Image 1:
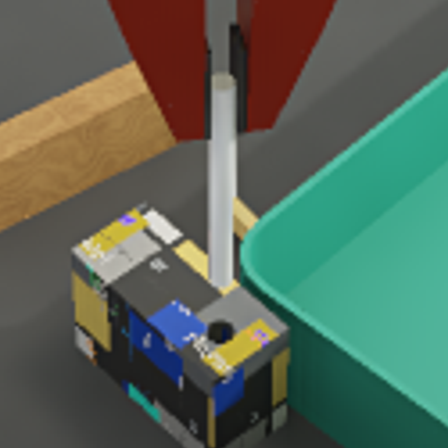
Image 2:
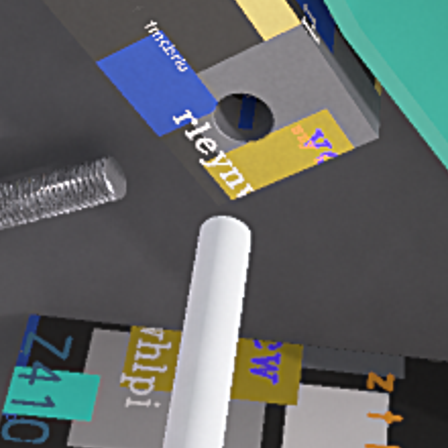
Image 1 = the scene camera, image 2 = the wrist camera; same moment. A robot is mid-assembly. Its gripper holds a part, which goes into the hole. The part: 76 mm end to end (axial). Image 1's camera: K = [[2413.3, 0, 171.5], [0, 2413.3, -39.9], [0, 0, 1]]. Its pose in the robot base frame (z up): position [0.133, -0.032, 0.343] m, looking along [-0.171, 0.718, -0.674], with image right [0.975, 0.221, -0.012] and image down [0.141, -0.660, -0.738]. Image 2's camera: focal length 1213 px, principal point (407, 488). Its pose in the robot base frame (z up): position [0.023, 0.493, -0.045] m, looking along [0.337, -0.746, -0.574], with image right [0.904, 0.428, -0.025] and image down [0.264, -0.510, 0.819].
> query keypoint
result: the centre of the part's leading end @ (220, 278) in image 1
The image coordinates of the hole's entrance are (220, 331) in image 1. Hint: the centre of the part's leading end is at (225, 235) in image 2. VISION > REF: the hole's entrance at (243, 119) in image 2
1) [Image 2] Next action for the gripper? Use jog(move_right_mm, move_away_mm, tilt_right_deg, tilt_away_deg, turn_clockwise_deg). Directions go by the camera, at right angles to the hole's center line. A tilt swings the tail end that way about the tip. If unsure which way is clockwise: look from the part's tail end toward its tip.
jog(-0.1, -0.3, 0, 0, 0)
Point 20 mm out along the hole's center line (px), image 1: (220, 285)
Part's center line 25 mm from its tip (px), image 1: (221, 217)
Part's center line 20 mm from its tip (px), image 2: (207, 352)
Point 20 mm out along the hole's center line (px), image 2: (227, 218)
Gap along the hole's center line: 23 mm
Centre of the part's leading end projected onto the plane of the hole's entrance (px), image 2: (243, 120)
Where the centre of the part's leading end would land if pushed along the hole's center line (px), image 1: (220, 332)
